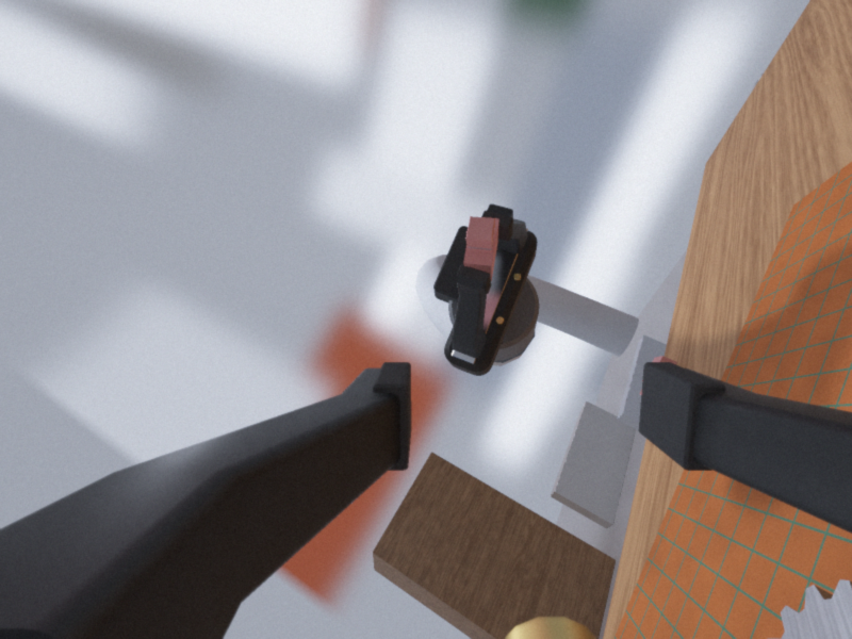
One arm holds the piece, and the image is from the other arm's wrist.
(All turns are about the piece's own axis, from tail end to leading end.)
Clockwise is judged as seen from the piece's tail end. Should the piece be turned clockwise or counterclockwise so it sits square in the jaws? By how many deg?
Counterclockwise, 13 degrees
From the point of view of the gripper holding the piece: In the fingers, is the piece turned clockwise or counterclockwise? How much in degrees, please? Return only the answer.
Clockwise, 13 degrees
